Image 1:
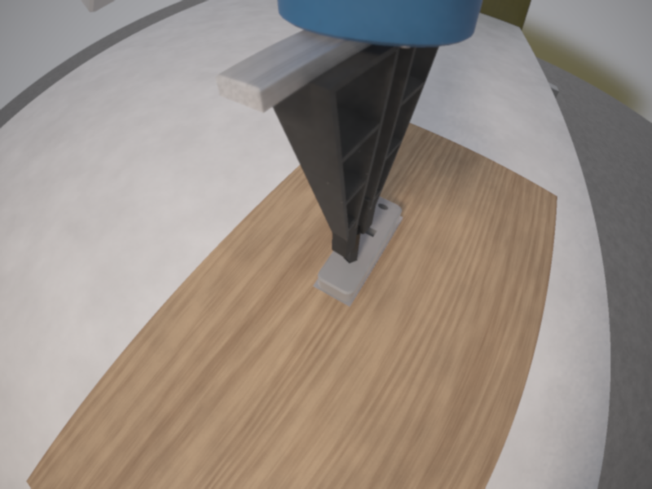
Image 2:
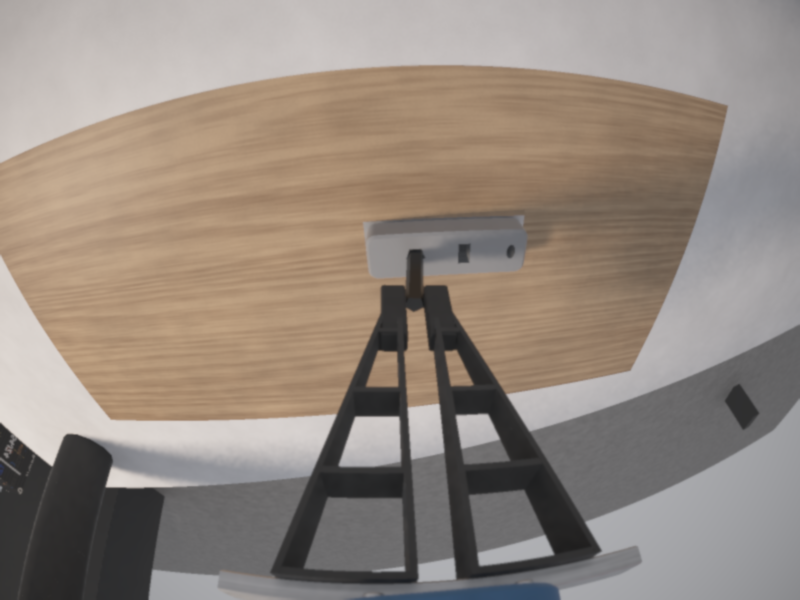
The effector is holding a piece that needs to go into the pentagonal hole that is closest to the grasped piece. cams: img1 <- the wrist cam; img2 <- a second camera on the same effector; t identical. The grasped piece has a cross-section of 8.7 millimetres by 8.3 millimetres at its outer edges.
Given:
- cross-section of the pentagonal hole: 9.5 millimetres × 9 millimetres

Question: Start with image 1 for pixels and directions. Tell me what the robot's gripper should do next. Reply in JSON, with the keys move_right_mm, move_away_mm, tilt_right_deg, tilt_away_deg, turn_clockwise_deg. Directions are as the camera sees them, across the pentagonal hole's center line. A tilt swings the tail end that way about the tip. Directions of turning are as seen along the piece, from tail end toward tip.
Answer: {"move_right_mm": -0.5, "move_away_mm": 0.6, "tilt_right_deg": 1, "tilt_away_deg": 4, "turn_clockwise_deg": -4}
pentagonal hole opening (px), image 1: [350, 256]
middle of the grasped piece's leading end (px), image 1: [351, 256]
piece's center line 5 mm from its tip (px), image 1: [351, 253]
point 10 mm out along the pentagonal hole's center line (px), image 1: [351, 249]
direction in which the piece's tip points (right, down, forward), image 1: [0.03, 0.46, 0.89]
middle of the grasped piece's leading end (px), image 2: [415, 258]
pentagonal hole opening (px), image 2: [415, 256]
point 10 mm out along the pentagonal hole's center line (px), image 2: [417, 267]
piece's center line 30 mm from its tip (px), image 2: [414, 295]
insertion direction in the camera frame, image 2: [-0.03, -0.63, 0.77]
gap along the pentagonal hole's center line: 1.5 mm
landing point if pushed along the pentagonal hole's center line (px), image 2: [415, 257]
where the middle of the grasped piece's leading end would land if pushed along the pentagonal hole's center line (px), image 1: [351, 257]
